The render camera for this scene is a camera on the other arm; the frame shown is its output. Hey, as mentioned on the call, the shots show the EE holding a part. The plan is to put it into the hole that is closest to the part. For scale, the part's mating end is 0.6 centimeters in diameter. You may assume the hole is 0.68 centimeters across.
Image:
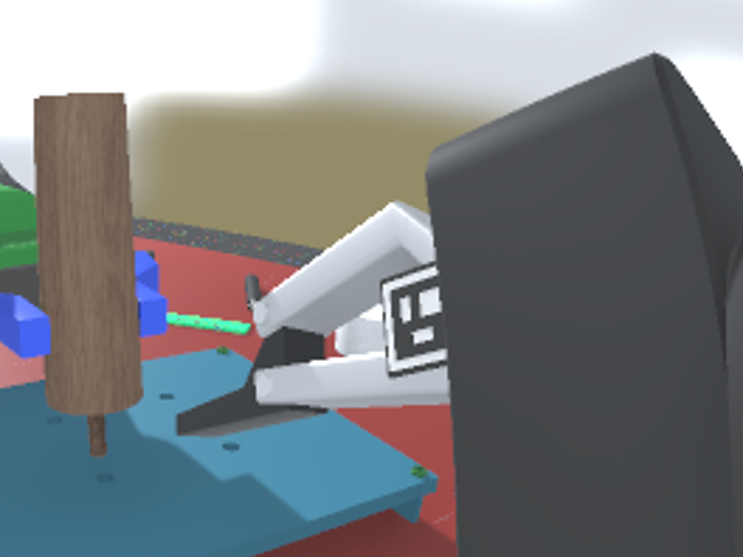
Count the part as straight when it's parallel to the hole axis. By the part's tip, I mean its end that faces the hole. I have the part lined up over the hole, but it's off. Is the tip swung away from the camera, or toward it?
Toward the camera.
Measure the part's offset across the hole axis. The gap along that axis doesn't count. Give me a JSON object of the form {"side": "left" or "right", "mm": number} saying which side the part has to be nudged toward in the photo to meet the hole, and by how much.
{"side": "right", "mm": 1.9}
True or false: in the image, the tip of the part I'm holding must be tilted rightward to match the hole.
False
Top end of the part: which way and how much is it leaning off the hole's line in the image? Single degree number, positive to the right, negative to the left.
-2°
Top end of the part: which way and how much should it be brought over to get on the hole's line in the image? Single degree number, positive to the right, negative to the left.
2°
